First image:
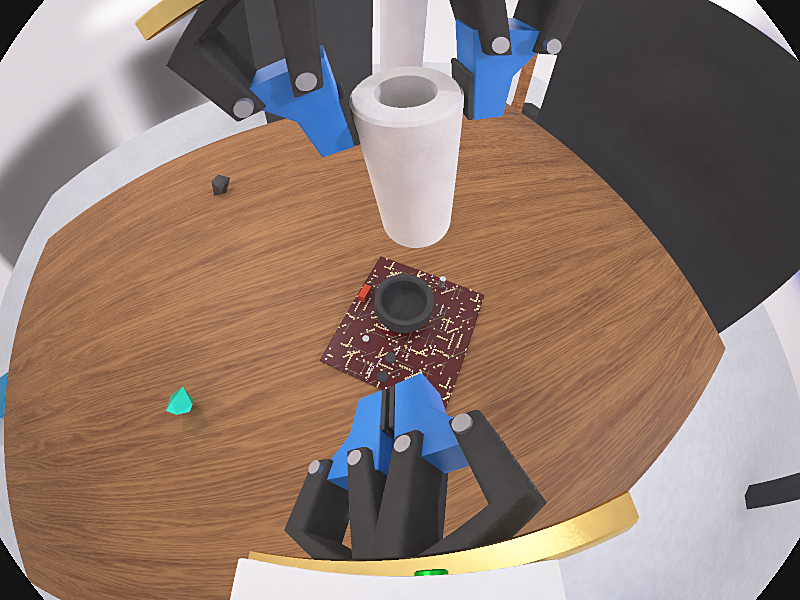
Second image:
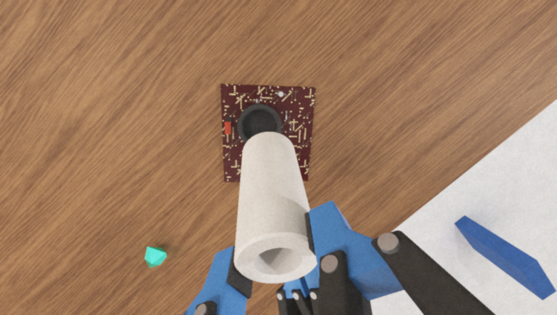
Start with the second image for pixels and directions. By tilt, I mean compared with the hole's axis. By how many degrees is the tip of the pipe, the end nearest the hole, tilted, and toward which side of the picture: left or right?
1.8° to the right
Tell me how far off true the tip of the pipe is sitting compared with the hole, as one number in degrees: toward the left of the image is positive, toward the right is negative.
-1.8°
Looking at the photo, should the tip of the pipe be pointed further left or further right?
It should be pointed further left.
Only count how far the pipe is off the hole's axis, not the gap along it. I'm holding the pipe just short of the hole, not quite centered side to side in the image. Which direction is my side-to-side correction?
Leftward.
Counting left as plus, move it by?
1.9 mm
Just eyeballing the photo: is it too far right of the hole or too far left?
It's too far right.
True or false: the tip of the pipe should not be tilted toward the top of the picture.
True
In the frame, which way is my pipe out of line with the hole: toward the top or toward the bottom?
bottom
